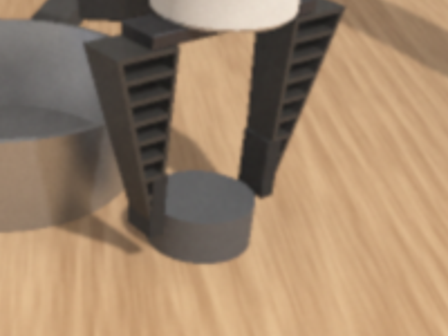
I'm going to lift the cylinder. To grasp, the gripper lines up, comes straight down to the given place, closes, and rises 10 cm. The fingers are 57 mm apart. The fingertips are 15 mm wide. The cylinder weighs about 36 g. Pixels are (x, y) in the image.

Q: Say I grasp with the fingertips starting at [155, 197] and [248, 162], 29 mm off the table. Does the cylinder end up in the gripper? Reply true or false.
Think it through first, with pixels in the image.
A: Way in: clear.
Between the pads: nothing. They close 8 mm short of it.
Answer: false
